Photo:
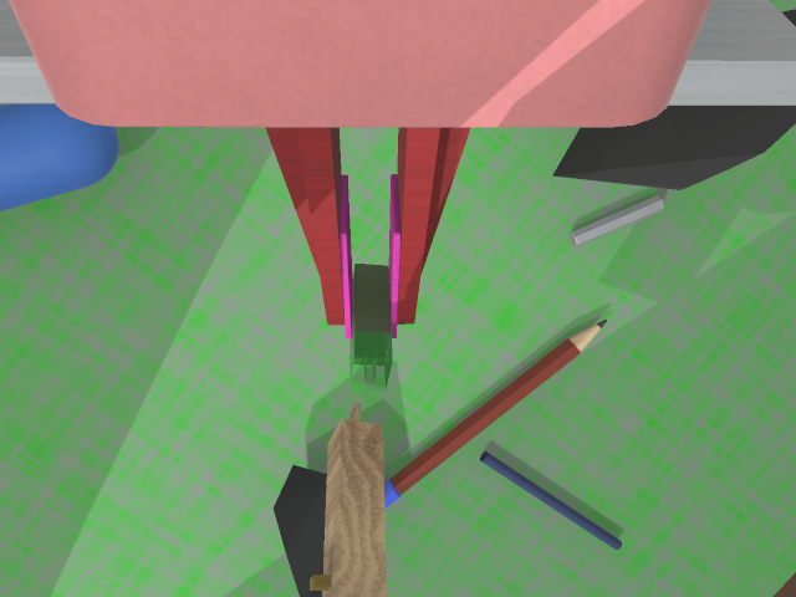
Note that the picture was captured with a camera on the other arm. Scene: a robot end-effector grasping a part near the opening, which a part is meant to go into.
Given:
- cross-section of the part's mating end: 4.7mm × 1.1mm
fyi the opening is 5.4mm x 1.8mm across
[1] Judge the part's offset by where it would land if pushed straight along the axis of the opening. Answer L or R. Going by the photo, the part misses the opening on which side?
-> L

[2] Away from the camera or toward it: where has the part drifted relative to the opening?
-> Away from it

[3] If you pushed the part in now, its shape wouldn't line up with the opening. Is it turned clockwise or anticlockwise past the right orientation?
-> It's turned clockwise past it.

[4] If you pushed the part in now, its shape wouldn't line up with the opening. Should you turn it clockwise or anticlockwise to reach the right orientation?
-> Turn it anticlockwise.

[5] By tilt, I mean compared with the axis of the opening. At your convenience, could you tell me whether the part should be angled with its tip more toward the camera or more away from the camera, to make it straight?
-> Away

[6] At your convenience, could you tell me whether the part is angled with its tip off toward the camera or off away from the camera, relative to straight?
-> Toward

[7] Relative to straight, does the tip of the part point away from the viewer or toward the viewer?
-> toward
